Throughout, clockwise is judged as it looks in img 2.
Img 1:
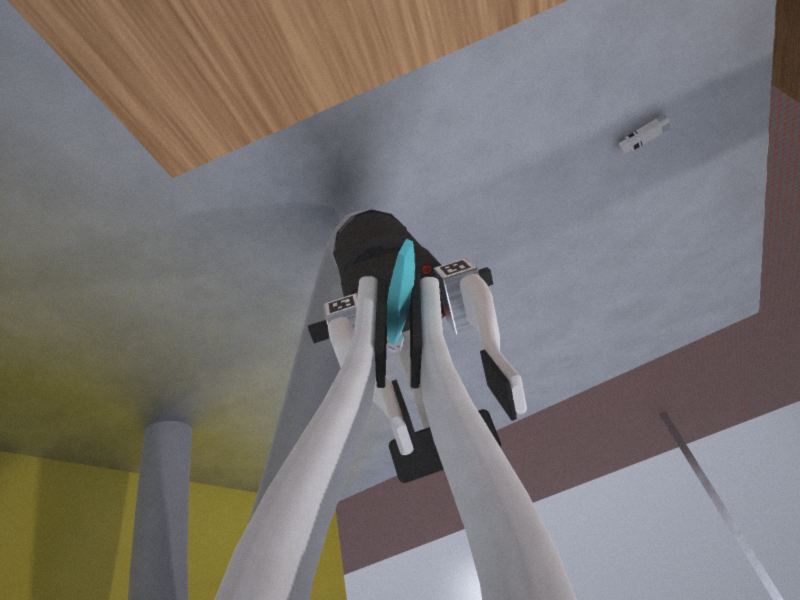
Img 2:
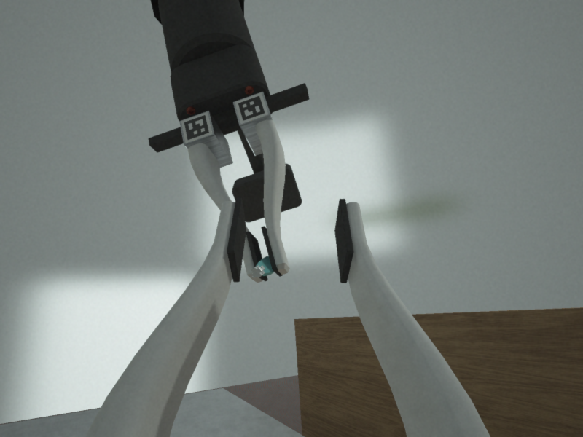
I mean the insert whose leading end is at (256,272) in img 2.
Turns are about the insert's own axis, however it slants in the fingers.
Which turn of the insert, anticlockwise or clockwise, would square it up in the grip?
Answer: clockwise
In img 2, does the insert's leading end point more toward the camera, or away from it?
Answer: toward
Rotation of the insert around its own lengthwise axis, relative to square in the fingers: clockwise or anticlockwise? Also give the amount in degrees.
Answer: 25° anticlockwise
